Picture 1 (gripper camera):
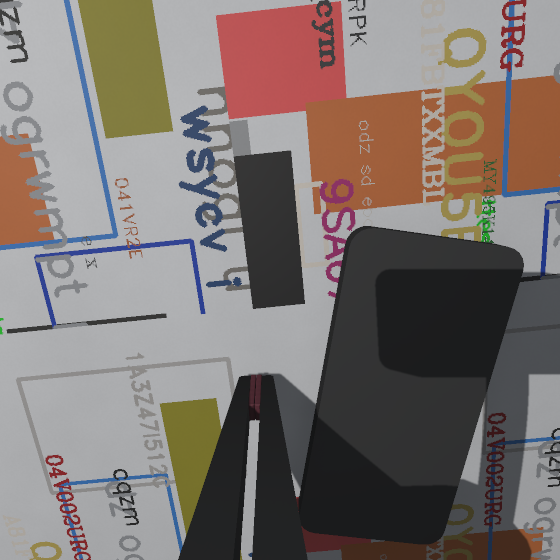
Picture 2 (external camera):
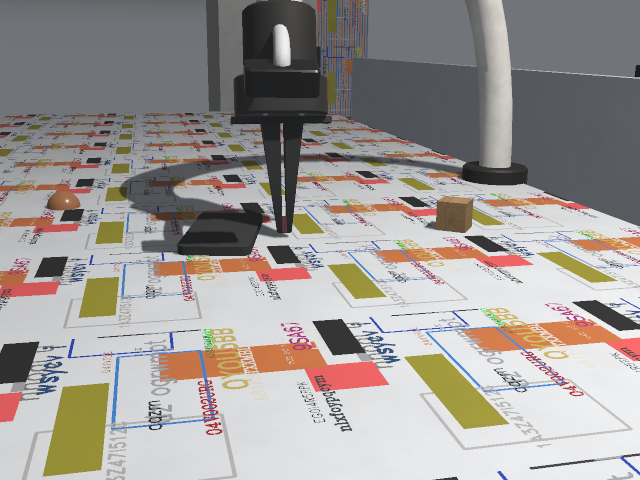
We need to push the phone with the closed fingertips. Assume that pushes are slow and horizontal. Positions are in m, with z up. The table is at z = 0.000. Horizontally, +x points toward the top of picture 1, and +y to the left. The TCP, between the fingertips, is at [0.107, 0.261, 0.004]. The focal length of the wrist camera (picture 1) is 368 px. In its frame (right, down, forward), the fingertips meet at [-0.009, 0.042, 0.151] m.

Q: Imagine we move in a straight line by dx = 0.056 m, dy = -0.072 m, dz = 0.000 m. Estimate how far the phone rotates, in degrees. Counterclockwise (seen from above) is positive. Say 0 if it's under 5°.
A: -26

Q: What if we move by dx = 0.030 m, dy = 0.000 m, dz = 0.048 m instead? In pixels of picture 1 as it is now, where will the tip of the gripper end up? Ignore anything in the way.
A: [245, 369]
